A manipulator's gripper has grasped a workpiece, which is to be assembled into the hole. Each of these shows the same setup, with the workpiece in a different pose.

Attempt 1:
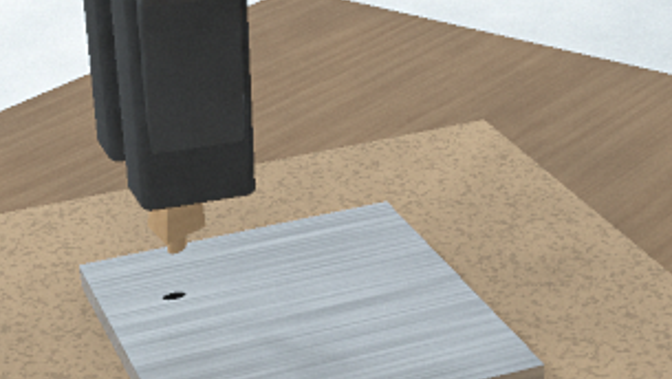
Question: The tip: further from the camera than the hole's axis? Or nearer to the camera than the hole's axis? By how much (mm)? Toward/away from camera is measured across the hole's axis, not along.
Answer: 4 mm nearer
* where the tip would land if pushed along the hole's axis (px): [183, 306]
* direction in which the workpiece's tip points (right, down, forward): [-0.09, 0.60, 0.79]

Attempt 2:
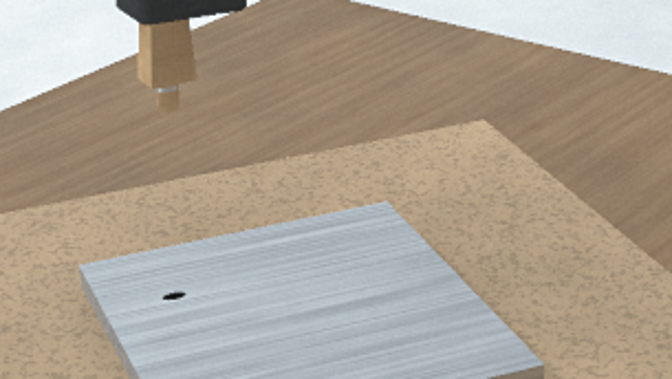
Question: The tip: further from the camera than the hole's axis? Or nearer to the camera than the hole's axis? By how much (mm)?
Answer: 1 mm nearer
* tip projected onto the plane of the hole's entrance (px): [190, 295]
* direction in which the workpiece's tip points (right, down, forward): [-0.02, 0.81, 0.58]
